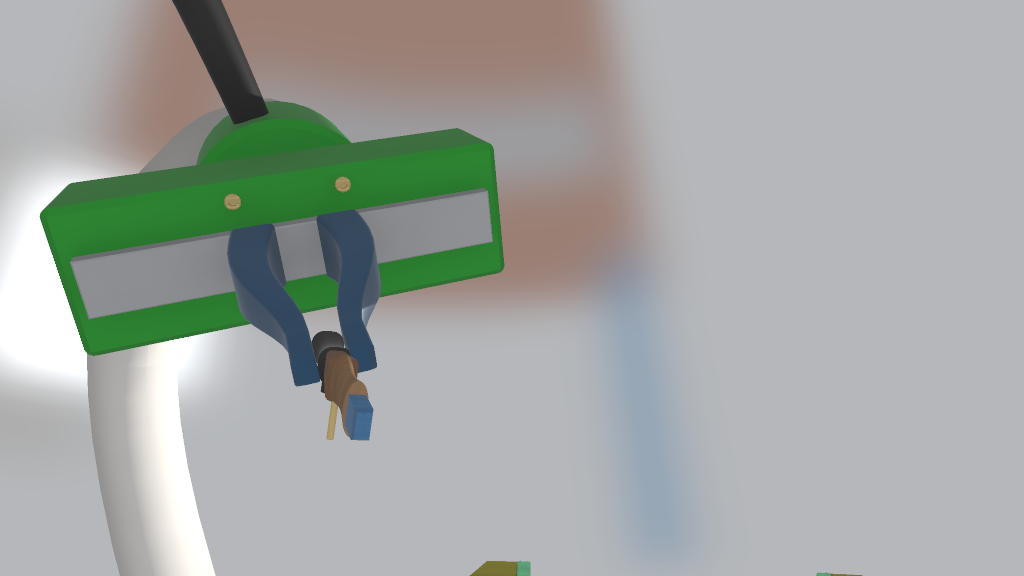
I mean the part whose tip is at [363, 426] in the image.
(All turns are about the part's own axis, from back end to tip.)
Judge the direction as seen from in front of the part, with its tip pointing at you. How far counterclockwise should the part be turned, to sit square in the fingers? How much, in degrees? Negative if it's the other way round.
18
